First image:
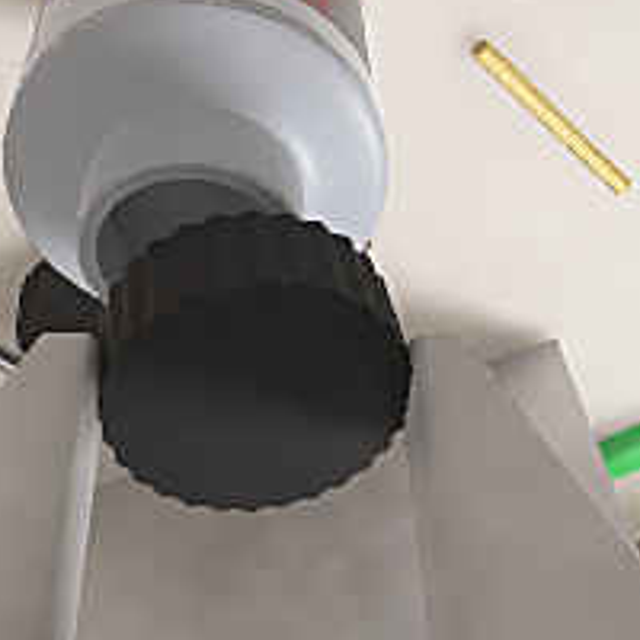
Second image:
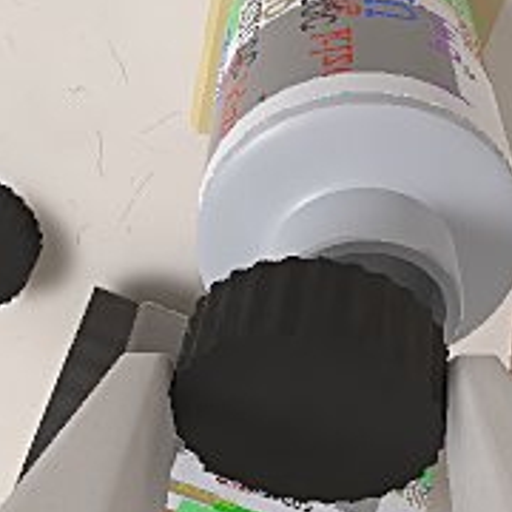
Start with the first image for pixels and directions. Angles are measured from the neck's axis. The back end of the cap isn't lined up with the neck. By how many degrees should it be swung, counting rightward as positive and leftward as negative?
-6°
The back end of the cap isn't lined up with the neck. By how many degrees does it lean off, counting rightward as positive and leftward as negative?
+6°
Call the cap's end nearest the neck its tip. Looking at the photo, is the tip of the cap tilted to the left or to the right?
To the left.
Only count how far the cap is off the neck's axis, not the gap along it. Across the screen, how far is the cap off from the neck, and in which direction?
7.2 mm to the right
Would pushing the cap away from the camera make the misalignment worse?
Yes
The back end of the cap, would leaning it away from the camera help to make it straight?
Yes
